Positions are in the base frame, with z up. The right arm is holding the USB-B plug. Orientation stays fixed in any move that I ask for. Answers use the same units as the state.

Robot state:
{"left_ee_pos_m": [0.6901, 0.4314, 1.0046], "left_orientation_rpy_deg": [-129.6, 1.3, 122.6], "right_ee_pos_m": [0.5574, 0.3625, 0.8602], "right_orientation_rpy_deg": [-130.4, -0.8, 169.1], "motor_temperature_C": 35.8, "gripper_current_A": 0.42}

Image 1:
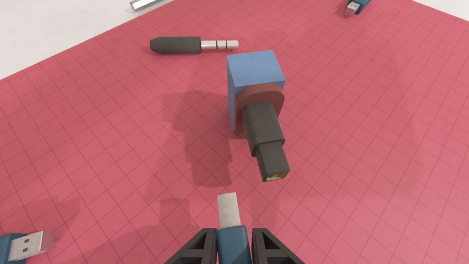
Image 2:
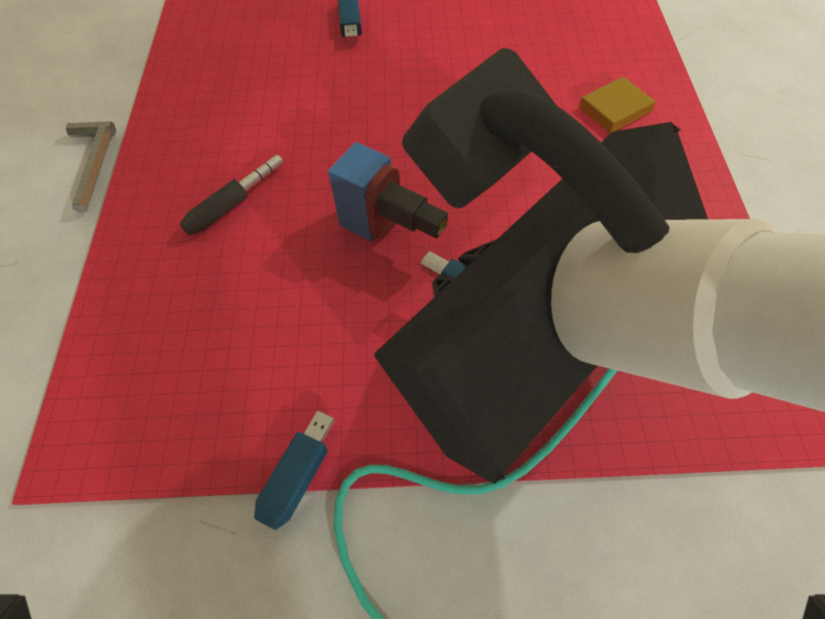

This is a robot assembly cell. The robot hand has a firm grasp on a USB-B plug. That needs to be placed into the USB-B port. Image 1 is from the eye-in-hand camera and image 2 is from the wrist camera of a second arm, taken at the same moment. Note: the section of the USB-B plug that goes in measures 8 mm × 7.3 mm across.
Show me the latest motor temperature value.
35.8 C
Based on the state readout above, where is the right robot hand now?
[0.5574, 0.3625, 0.8602]
